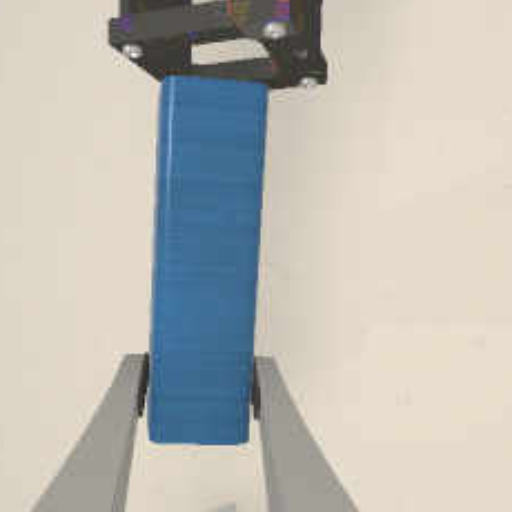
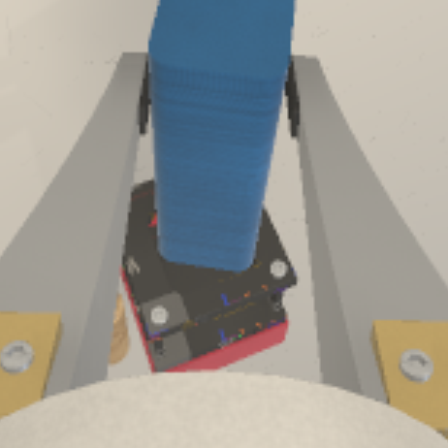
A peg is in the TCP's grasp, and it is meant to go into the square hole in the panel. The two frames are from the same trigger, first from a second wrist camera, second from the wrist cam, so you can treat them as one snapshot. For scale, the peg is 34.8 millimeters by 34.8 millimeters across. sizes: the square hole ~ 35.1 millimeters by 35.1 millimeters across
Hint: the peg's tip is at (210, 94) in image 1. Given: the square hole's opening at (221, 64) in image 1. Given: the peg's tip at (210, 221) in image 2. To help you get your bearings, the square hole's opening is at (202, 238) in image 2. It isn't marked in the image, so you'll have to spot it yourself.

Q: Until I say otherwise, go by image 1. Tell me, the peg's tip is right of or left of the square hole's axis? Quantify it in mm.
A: left, 3 mm
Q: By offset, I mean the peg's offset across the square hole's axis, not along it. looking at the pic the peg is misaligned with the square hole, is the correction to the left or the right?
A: to the right
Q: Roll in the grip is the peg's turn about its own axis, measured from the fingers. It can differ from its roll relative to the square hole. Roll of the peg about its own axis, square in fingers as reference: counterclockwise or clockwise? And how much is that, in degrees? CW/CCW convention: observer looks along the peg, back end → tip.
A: clockwise, 7 degrees
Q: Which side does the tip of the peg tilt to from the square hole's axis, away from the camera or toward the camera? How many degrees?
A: toward, 2 degrees
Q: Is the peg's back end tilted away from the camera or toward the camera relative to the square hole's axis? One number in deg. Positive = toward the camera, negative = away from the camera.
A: -2
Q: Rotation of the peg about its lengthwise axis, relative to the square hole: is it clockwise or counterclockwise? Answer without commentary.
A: clockwise
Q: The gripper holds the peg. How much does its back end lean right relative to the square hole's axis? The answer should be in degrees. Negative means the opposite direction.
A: -1
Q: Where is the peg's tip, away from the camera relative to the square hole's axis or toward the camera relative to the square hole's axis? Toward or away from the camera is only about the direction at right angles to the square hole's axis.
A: away
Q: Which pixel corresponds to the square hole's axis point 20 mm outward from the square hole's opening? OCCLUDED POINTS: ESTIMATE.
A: (219, 126)
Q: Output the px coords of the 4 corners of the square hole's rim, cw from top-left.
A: (150, 51), (256, 36), (285, 76), (193, 87)
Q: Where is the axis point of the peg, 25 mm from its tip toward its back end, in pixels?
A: (207, 169)
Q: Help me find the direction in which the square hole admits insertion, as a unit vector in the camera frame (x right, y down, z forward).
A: [0.02, -1.00, -0.09]
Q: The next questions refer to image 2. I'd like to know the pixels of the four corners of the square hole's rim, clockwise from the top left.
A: (143, 213), (227, 183), (262, 264), (173, 298)
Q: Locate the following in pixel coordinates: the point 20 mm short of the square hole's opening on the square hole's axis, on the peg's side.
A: (201, 216)
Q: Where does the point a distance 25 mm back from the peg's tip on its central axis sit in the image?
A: (212, 190)
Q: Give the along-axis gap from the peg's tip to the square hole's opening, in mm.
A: 9 mm
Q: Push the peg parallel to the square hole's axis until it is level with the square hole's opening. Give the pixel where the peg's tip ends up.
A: (210, 231)
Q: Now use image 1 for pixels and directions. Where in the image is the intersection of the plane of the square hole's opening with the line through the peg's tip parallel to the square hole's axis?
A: (211, 67)
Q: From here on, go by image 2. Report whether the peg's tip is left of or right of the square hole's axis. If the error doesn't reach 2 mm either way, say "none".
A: right
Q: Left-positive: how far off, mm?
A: -3 mm
